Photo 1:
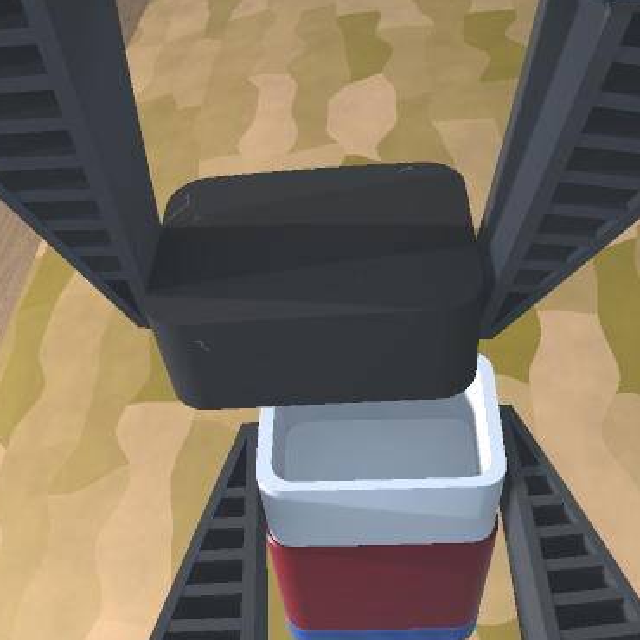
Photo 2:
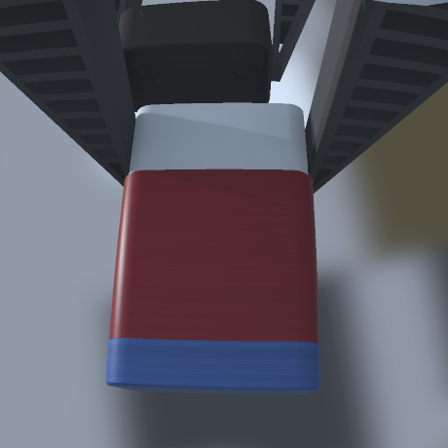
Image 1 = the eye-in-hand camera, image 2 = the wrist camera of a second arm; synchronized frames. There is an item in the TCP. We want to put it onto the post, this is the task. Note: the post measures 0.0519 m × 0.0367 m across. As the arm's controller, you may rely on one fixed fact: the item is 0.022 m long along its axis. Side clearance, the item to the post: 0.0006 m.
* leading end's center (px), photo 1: (324, 323)
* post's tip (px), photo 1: (379, 416)
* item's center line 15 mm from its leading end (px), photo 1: (316, 264)
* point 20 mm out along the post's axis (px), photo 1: (378, 354)
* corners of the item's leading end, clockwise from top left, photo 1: (195, 264), (459, 247), (481, 398), (169, 413)
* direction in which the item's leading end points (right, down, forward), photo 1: [0.11, 0.59, 0.80]
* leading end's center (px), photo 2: (195, 80)
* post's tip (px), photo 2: (221, 136)
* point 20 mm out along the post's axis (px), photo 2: (222, 90)
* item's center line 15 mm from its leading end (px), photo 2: (196, 51)
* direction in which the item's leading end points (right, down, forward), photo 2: [0.00, 0.95, -0.30]
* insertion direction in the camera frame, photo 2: [-0.03, 0.96, -0.29]
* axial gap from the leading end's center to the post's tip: 27 mm
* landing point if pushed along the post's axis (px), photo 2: (191, 140)
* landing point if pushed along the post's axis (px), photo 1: (332, 410)
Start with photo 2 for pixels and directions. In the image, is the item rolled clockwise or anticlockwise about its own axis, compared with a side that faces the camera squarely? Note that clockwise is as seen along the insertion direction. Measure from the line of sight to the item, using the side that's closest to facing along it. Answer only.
clockwise
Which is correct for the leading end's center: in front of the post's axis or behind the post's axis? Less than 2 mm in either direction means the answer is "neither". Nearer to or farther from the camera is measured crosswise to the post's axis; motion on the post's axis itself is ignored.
behind
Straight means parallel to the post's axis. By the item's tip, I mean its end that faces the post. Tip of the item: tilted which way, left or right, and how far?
2° to the right
